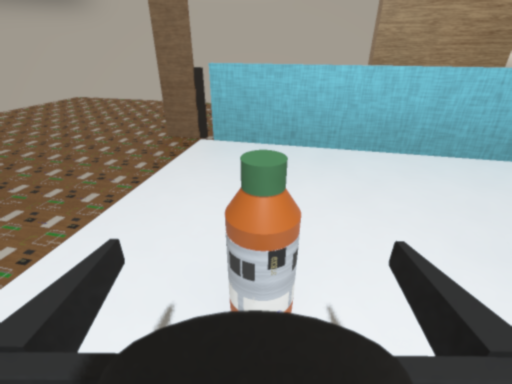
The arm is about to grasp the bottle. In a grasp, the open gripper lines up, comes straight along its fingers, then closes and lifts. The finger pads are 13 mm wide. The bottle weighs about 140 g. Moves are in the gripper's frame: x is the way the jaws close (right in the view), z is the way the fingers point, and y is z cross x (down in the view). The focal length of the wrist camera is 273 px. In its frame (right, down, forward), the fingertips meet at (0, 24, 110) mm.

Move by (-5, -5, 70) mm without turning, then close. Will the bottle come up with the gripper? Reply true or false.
true

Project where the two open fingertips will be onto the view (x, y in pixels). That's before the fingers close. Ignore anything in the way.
(163, 170) and (336, 171)

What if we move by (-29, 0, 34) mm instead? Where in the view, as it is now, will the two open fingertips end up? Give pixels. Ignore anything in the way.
(95, 205) and (305, 207)

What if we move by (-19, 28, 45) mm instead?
(134, 237) and (316, 238)

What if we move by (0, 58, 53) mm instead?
(176, 265) and (336, 267)
